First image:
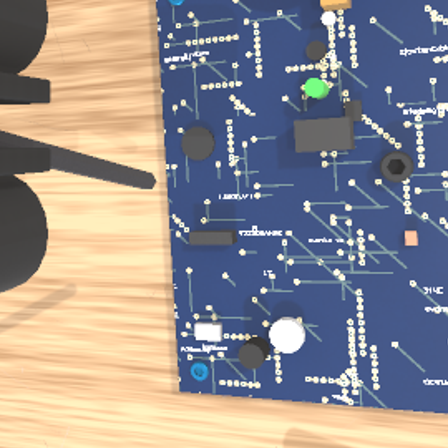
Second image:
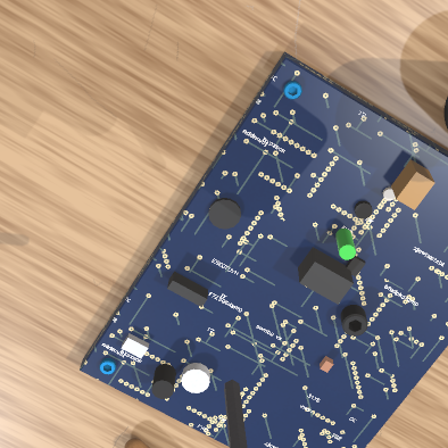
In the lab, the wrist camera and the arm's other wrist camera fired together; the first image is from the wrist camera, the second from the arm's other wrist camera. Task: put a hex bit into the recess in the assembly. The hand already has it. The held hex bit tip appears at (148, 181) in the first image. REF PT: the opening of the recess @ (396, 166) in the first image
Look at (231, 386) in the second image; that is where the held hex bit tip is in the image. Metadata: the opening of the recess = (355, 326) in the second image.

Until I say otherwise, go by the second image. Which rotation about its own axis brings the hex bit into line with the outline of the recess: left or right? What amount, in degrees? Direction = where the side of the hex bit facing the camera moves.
Left, 3.6 degrees
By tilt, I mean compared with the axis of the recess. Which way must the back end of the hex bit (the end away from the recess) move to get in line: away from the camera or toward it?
Away from the camera
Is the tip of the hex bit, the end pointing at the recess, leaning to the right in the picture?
No
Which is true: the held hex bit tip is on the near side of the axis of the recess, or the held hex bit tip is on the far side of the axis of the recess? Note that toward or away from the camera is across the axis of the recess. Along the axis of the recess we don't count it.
Near side
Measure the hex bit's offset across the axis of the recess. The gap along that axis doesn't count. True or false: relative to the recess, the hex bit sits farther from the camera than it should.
False
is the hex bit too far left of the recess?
yes
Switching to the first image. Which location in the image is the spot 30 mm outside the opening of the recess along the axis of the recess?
(386, 173)
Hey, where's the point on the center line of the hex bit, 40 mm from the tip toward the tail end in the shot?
(31, 152)
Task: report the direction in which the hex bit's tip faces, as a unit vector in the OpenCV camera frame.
[0.43, 0.14, 0.89]
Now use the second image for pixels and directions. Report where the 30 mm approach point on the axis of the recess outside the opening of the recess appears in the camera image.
(371, 404)
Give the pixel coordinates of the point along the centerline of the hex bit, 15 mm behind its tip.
(236, 433)
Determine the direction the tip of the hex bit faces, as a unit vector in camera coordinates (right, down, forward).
[-0.08, -0.21, 0.97]
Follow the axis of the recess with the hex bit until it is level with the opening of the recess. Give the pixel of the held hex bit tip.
(235, 255)
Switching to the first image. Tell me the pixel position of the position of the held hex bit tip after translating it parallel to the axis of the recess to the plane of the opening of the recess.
(225, 169)
